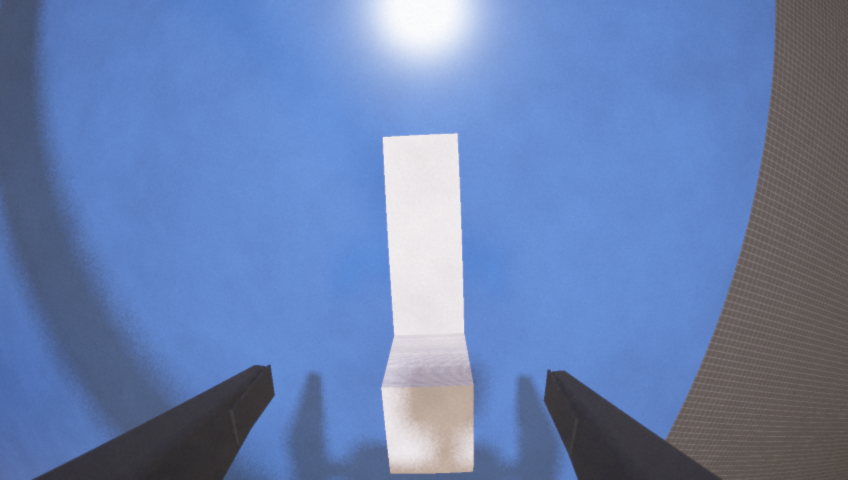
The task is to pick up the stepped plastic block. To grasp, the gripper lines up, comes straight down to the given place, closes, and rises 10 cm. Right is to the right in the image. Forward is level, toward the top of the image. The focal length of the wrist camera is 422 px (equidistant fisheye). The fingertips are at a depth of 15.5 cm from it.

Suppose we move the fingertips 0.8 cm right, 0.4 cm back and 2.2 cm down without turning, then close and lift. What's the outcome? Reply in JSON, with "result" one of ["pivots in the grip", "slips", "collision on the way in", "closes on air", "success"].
{"result": "success"}

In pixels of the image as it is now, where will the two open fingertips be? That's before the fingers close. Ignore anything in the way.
(307, 366) and (549, 368)
